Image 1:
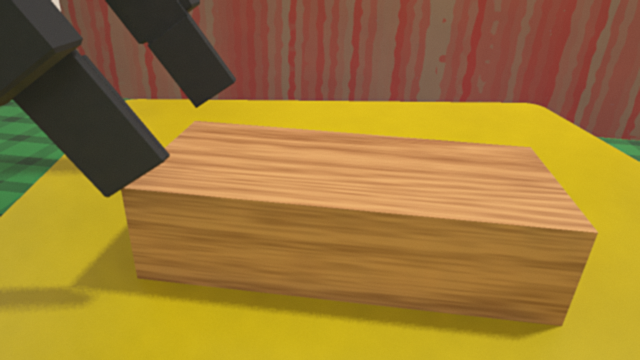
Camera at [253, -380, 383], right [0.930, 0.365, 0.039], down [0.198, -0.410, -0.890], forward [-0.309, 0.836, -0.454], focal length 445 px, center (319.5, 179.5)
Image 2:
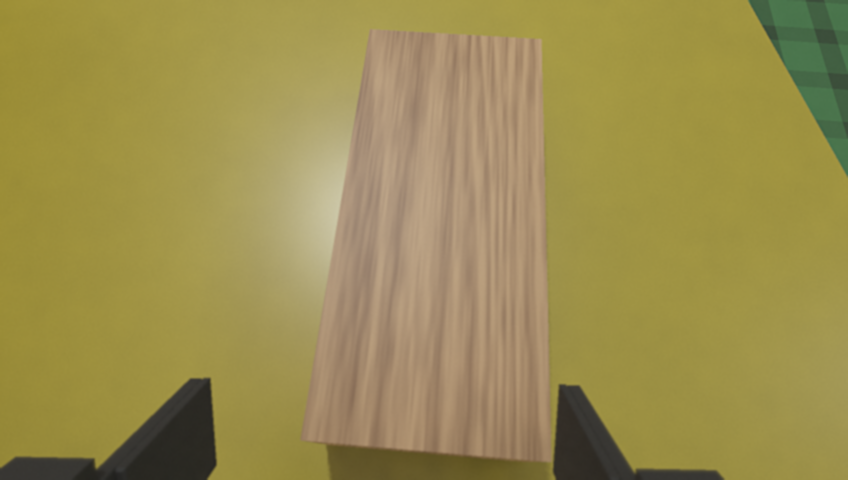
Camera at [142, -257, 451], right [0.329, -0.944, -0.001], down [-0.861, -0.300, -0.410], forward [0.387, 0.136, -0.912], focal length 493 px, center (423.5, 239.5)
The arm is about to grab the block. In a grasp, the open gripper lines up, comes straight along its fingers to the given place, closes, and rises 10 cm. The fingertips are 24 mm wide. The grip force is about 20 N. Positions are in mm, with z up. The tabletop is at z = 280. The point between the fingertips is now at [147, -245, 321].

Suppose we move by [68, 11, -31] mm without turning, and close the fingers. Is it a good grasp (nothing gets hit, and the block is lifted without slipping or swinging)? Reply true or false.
true

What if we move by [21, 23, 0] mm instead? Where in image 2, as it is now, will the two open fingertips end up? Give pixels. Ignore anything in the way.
[178, 314] and [489, 319]

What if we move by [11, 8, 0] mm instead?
[209, 370] and [535, 375]

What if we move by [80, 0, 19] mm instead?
[332, 123] and [638, 127]

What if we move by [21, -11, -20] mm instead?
[309, 370] and [592, 375]

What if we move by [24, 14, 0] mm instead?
[214, 313] and [525, 318]
